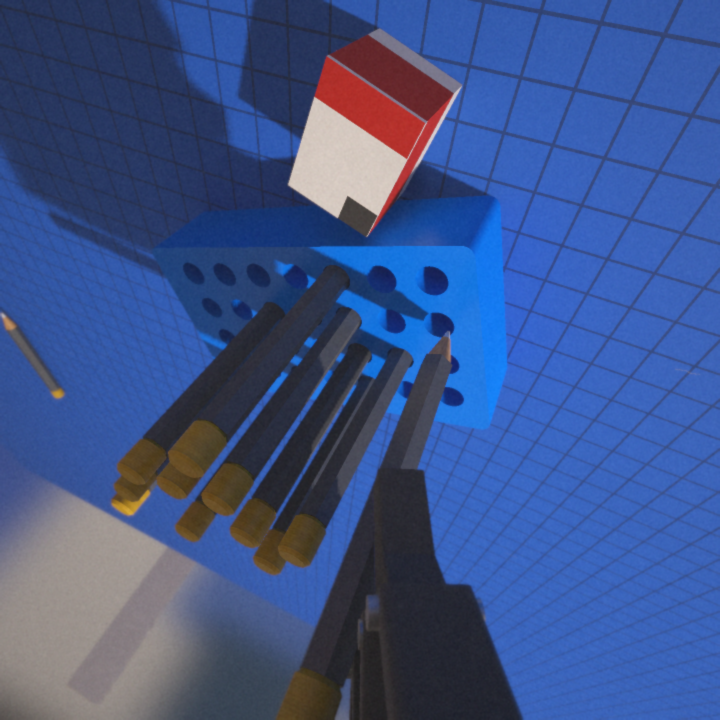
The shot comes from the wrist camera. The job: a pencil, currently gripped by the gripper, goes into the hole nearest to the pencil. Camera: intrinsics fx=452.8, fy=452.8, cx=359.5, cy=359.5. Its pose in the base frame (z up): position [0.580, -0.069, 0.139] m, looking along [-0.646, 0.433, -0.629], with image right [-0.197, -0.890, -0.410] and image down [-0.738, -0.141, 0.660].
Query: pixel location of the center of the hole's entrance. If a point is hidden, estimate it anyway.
(438, 325)
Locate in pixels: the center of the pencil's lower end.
(448, 332)
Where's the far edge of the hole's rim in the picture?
(434, 335)
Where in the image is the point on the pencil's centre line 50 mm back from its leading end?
(399, 465)
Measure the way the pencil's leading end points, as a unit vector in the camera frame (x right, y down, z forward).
[0.36, -0.68, 0.63]
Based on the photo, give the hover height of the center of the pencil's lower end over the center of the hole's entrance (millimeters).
1.6 mm
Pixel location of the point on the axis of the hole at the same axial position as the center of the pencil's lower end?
(437, 328)
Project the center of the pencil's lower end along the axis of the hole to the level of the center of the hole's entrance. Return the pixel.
(450, 329)
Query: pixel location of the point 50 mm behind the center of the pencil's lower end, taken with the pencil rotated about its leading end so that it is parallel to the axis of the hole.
(389, 460)
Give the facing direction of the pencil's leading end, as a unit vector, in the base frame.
[0.02, 0.05, -1.00]
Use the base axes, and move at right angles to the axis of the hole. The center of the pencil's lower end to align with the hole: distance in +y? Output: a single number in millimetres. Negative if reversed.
3.6
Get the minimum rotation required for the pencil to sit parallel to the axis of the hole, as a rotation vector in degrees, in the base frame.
[-3, 1, 0]
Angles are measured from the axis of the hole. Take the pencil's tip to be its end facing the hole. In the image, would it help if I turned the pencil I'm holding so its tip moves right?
Yes
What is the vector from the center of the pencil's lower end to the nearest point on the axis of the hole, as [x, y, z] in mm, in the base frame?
[1.0, 3.6, 0.0]
